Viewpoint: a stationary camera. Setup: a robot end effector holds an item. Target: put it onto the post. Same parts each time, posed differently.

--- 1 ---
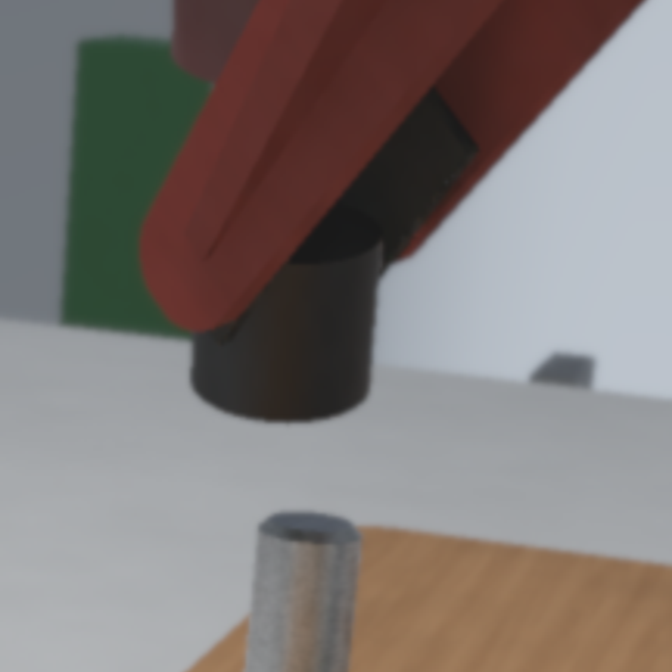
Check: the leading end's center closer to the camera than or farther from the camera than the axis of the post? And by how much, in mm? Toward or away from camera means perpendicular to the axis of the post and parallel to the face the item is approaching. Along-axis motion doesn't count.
Farther, 3.4 mm
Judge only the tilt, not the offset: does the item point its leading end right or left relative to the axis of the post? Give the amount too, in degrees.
Right, 1°
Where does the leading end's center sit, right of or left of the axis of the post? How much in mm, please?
Left, 3.8 mm
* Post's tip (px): (310, 521)

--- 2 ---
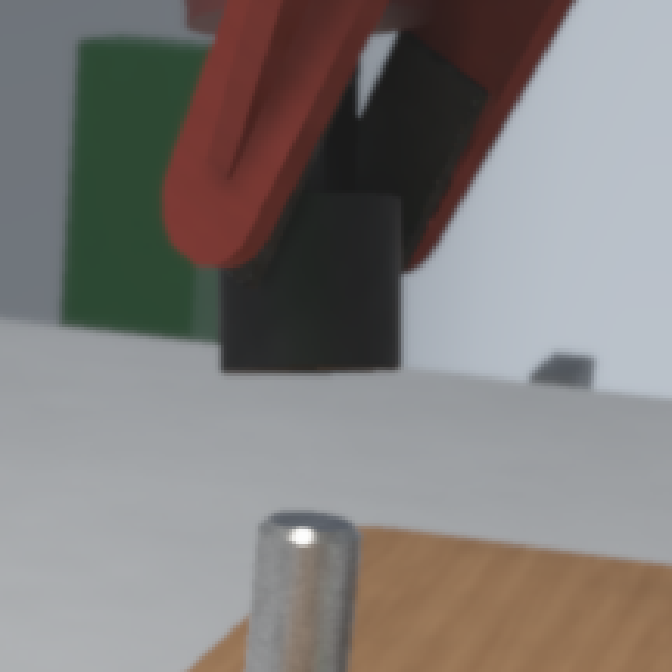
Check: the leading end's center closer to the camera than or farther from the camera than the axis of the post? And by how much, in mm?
Farther, 0.8 mm
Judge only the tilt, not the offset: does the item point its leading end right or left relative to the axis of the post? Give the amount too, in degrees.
Right, 6°
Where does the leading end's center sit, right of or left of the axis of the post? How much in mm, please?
Left, 1.3 mm
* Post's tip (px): (310, 521)

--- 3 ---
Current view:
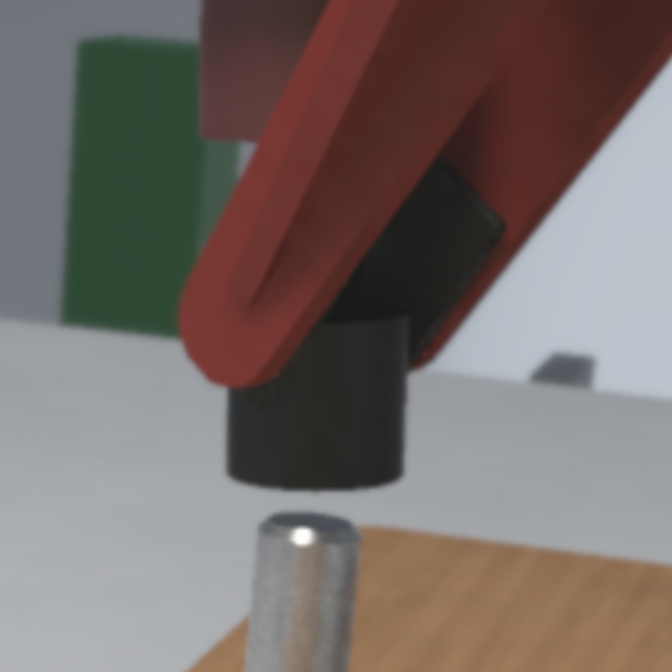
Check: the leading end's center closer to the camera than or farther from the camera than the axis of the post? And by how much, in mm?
Farther, 4.1 mm
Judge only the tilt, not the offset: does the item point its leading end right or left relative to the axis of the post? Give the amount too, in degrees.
Right, 4°
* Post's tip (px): (310, 521)

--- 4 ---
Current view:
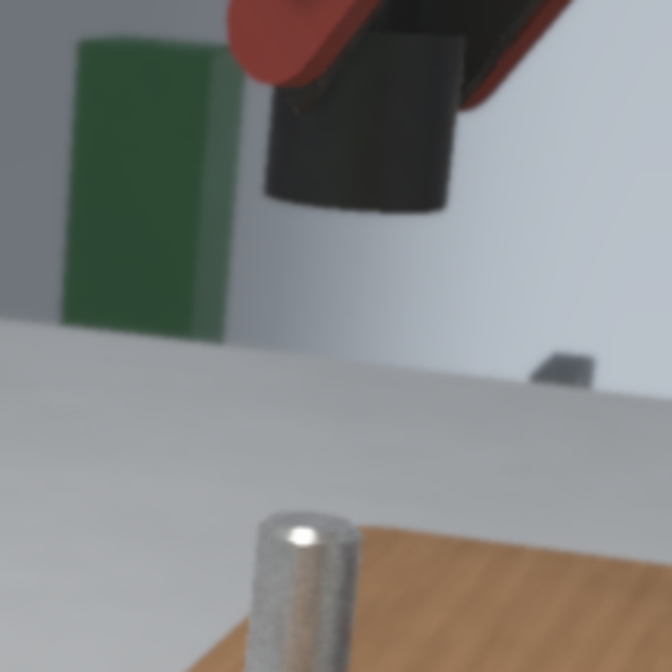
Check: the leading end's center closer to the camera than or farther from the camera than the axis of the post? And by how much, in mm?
Farther, 3.6 mm
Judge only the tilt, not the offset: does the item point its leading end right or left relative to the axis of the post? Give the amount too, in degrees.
0°
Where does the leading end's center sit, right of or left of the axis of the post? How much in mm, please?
Right, 1.1 mm
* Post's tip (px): (310, 521)

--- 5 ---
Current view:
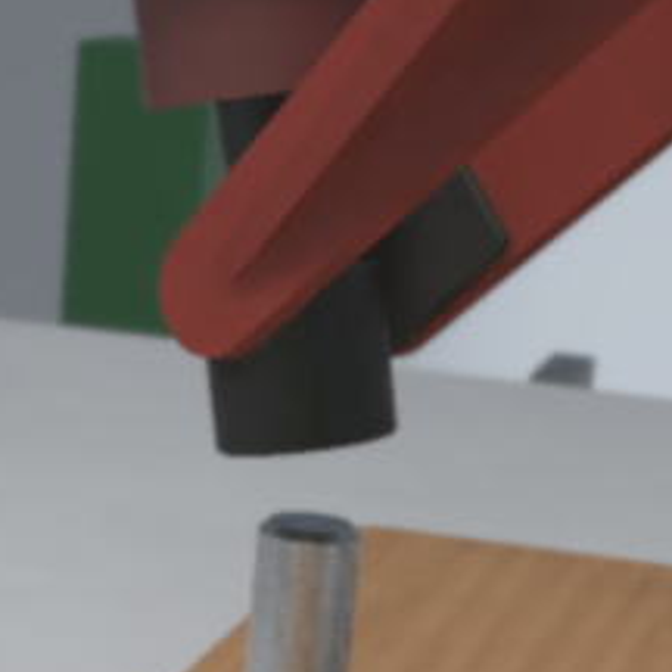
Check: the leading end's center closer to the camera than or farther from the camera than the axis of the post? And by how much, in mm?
Closer, 1.0 mm
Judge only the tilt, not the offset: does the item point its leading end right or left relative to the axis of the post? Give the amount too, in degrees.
Right, 11°
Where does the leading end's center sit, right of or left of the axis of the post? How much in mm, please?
Left, 1.0 mm
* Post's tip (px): (310, 521)

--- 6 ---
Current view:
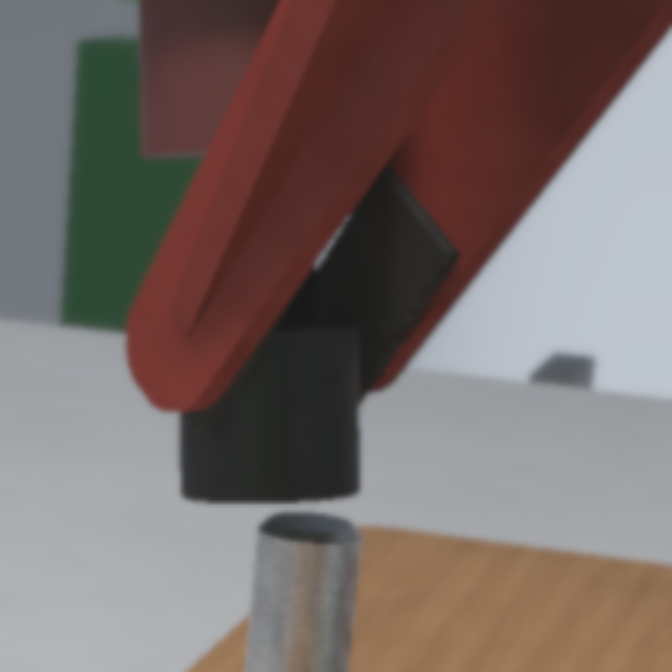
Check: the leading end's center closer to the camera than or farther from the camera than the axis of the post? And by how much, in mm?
Farther, 0.6 mm
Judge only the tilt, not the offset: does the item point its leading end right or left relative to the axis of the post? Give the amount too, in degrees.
Right, 6°
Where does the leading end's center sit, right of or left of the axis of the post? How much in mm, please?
Left, 3.8 mm
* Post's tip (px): (310, 521)
